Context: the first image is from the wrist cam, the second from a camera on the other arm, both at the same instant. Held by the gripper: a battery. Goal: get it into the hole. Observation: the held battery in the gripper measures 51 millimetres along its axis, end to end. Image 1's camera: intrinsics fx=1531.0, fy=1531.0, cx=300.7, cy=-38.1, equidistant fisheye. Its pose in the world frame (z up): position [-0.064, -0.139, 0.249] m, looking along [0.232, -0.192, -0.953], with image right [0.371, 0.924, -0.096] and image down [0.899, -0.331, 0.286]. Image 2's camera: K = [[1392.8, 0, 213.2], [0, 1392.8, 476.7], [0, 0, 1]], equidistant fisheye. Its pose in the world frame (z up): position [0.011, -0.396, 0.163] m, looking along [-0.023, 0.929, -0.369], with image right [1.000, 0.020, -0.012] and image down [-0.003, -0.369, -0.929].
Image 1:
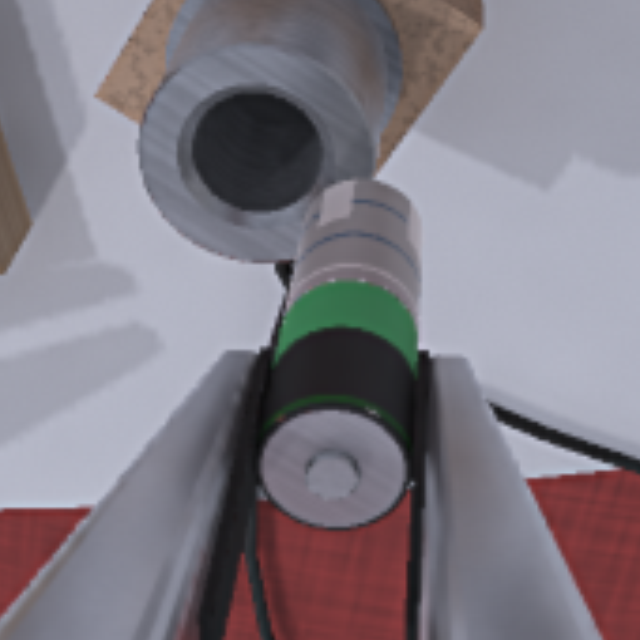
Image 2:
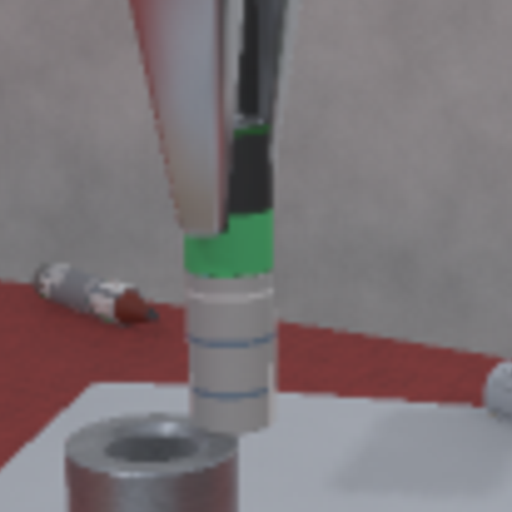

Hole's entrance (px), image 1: (255, 158)
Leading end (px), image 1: (362, 232)
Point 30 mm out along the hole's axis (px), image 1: (218, 279)
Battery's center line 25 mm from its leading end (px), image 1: (350, 335)
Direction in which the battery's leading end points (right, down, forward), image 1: [0.09, -0.27, 0.96]
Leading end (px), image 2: (233, 422)
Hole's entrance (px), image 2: (151, 441)
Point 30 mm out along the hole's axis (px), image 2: (146, 259)
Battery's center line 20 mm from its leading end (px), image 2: (230, 305)
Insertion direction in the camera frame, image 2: [0.01, 0.93, 0.37]
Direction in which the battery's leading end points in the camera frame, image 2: [0.03, 0.93, 0.36]
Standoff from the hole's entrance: 0.3 mm
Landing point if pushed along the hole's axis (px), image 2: (233, 423)
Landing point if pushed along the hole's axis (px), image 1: (362, 231)

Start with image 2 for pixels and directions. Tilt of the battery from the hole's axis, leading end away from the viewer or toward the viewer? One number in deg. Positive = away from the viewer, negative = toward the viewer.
-0.8

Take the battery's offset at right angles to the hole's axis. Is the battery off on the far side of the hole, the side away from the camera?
Yes
